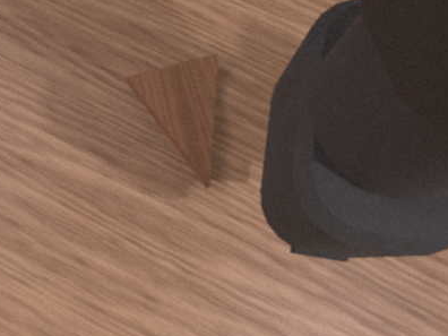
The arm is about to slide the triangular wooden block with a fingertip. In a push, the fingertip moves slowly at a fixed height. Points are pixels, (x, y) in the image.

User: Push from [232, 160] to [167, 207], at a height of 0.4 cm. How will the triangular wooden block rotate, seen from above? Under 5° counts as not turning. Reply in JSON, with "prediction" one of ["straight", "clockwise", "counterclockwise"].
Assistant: {"prediction": "clockwise"}
